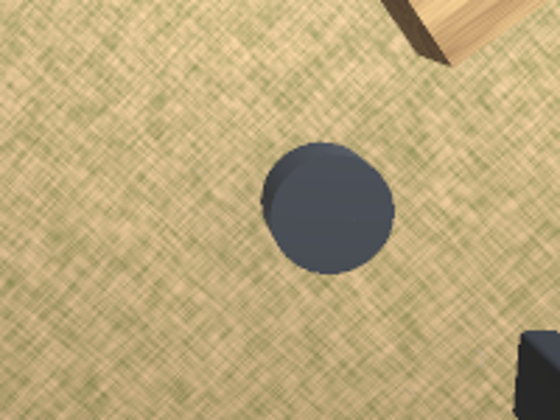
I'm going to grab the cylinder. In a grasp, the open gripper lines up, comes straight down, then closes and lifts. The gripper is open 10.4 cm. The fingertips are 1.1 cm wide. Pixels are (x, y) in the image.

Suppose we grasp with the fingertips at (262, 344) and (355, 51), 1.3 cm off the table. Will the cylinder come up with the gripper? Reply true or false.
true
